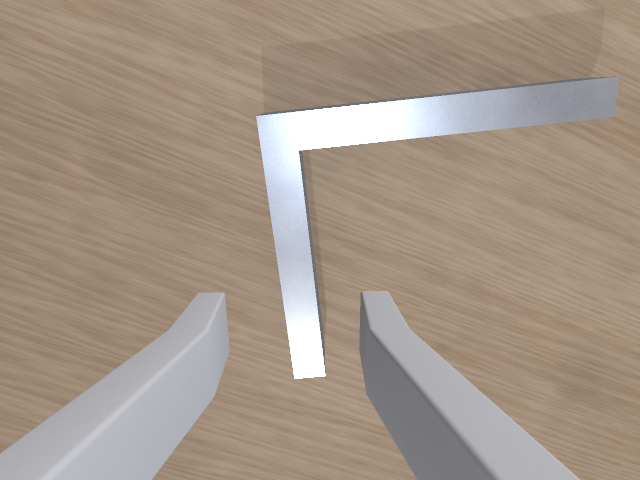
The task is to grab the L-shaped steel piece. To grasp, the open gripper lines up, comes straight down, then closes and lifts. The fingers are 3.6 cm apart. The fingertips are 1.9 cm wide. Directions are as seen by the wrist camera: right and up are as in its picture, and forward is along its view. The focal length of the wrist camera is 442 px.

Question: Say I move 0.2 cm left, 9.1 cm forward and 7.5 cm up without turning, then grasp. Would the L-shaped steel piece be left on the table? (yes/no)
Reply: yes
